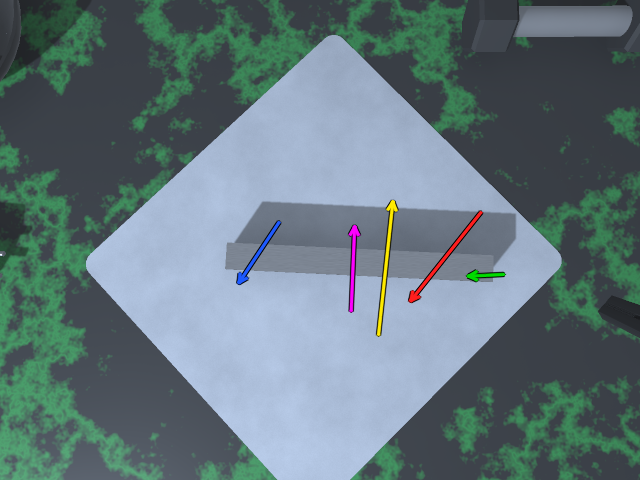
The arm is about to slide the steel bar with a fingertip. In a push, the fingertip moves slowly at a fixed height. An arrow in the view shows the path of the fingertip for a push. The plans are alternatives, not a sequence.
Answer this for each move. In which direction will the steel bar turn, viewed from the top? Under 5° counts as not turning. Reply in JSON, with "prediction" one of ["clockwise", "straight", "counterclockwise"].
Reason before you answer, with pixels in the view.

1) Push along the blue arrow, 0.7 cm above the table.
Center of mass: [358, 262]
Path: [279, 222] to [239, 282]
Looking along the push, its line passes 7.7 cm right of the center of mass.
Pushing on the right turns it counterclockwise.
Answer: {"prediction": "counterclockwise"}

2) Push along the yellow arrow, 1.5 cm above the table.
Center of mass: [358, 262]
Path: [378, 334] to [392, 201]
Looking along the push, its line passes 2.4 cm right of the center of mass.
Pushing on the right turns it counterclockwise.
Answer: {"prediction": "counterclockwise"}
